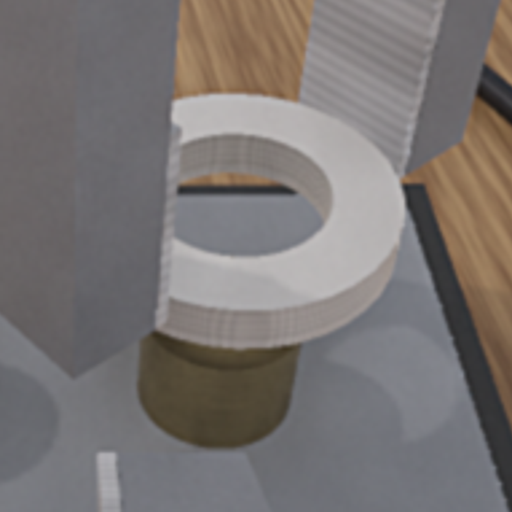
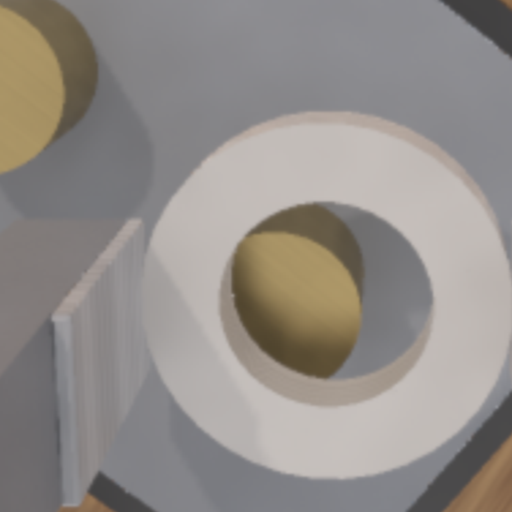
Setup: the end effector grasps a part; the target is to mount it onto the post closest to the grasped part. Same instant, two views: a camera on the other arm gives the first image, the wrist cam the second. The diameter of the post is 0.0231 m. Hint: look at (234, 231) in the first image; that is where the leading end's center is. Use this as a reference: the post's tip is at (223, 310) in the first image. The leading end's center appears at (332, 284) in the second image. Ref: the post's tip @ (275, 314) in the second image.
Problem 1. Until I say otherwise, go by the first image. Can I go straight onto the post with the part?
Not yet. Tilt the part's rear end 2 degrees away from the camera, pivoting on its leading end. Shift the part 10.3 mm toward the camera. Then slide it straight on.

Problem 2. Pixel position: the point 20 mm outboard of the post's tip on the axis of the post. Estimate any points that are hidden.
(237, 199)

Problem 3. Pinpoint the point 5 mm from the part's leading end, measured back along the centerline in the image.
(237, 205)

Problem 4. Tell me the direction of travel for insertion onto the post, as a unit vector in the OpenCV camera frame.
[-0.01, 0.73, 0.68]

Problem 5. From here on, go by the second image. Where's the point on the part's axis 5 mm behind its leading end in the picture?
(328, 298)

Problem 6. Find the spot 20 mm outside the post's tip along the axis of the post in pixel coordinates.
(256, 381)

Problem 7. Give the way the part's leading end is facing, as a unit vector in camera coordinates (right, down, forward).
[0.05, -0.17, 0.98]

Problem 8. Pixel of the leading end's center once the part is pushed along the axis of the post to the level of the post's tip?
(334, 268)

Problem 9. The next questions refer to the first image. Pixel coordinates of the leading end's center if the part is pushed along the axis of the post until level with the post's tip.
(231, 261)

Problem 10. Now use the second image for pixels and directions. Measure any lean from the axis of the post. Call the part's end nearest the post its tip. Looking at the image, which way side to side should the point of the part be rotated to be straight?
Left

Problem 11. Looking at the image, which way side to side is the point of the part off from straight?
Right

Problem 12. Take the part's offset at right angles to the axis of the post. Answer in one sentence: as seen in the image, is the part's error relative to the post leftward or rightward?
Its error is rightward.

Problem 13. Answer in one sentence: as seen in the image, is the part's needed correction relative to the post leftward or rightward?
Its needed correction is leftward.
